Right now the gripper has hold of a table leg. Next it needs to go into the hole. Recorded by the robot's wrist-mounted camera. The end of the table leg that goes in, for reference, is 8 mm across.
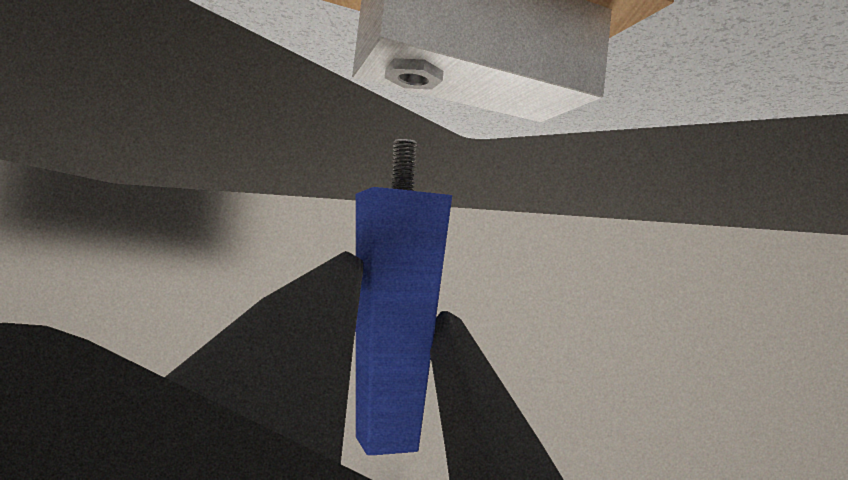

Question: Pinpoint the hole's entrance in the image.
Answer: [413, 79]

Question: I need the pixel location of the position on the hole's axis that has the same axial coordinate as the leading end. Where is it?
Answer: [406, 137]

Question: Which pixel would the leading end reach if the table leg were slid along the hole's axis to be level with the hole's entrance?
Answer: [411, 85]

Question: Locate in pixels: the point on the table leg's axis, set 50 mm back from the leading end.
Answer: [396, 290]

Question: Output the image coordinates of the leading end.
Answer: [405, 141]

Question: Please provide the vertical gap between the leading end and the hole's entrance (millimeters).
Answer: 19.2 mm

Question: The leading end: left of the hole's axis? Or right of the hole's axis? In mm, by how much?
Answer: left, 0.2 mm

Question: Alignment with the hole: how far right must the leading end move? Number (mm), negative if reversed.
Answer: 0.2

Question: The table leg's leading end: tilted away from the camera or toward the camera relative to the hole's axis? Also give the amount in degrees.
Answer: toward, 1°

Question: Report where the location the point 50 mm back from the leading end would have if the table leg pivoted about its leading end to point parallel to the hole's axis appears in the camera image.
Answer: [388, 289]

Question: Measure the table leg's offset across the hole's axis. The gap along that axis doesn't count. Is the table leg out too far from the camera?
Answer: Yes

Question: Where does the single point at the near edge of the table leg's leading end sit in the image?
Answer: [405, 138]

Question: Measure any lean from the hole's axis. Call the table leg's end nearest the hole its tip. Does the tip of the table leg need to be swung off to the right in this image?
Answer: Yes.

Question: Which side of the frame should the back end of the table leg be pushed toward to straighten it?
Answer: Left
